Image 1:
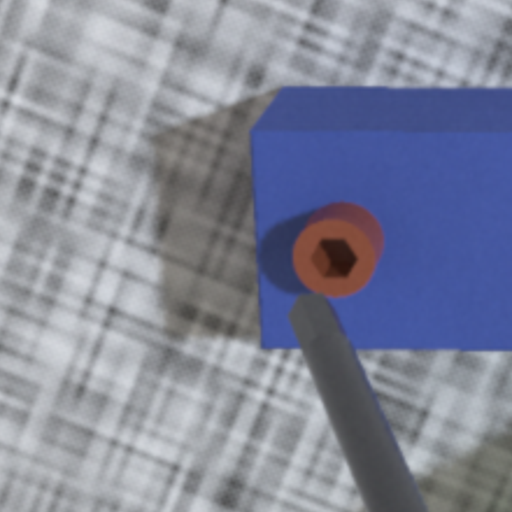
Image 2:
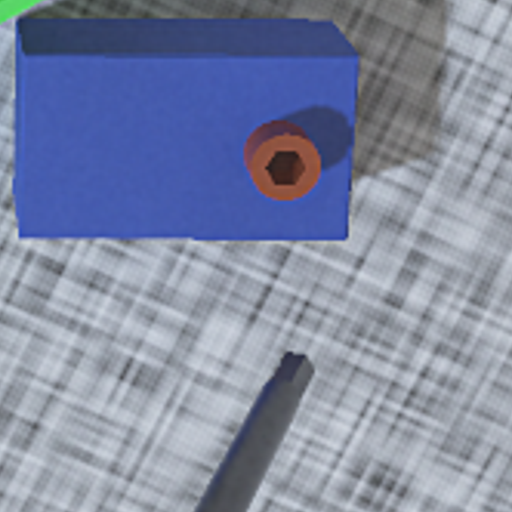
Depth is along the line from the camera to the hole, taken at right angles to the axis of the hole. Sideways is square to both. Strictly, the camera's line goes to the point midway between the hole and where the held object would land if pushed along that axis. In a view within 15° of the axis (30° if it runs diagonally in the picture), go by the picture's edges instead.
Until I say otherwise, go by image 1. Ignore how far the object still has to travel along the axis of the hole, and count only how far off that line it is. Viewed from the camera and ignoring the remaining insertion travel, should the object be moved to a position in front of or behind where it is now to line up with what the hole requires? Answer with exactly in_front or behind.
behind

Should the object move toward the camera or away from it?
away

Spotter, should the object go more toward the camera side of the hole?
No

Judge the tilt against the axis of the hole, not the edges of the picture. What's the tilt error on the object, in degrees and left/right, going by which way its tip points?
19° left

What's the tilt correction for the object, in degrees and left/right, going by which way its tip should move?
19° right

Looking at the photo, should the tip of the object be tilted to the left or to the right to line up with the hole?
To the right.
